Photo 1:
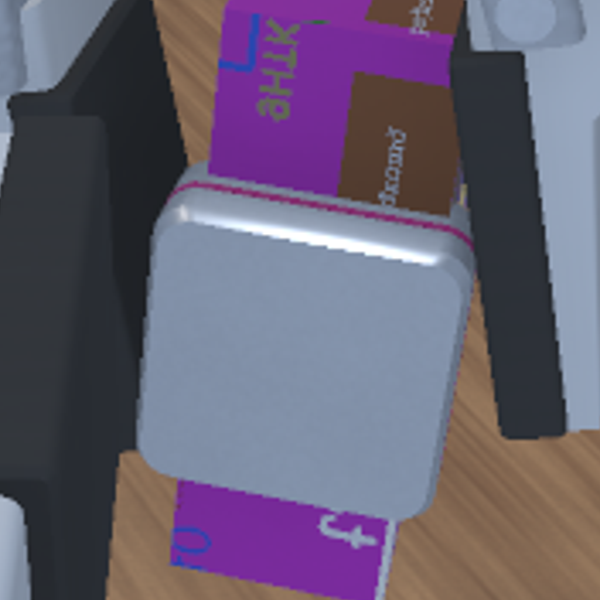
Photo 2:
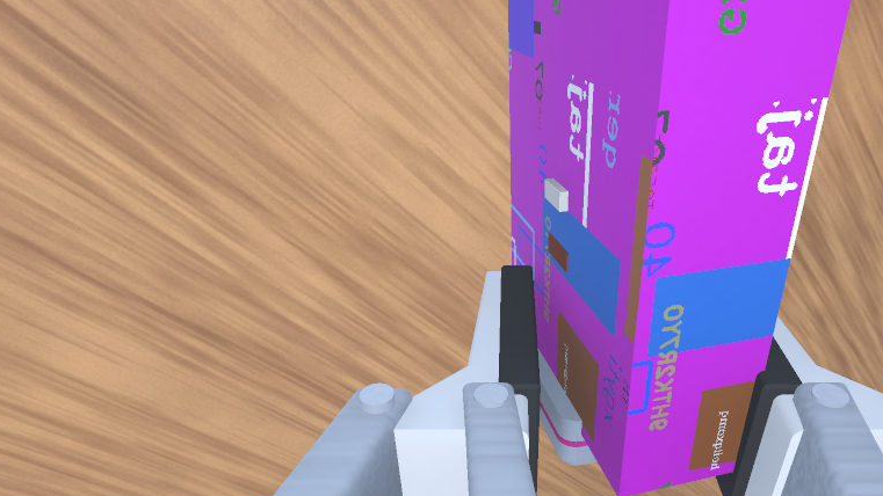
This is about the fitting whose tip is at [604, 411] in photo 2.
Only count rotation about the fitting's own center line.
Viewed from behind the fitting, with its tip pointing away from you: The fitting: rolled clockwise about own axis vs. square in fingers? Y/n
no

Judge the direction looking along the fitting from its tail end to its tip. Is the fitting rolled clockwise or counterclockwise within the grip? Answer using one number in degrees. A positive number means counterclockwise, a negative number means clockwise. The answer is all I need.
+15.8

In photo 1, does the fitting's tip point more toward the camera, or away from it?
toward

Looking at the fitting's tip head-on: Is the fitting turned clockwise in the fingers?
yes
